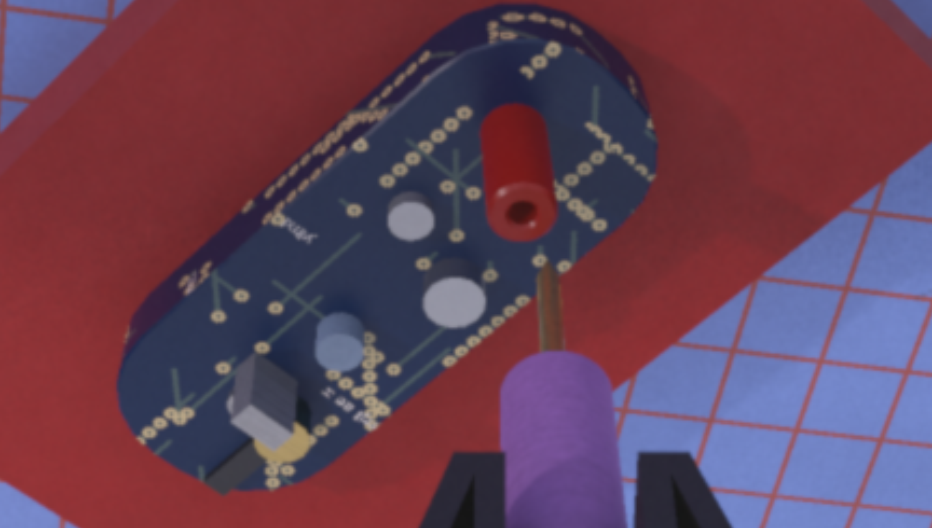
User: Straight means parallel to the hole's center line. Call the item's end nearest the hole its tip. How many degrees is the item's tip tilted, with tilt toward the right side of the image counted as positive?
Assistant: 1.8°
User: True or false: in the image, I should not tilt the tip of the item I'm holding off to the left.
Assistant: False
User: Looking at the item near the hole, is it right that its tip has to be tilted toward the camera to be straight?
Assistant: Yes
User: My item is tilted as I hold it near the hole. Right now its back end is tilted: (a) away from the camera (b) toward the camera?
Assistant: b
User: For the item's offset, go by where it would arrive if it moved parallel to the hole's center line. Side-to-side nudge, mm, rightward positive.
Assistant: -1.7 mm
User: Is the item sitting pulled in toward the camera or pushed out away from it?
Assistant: Pushed out away from the camera, 5.3 mm.
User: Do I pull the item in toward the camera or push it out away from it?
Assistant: Pull it in toward the camera, 5.3 mm.
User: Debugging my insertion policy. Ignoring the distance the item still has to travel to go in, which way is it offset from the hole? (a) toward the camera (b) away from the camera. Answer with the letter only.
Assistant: b
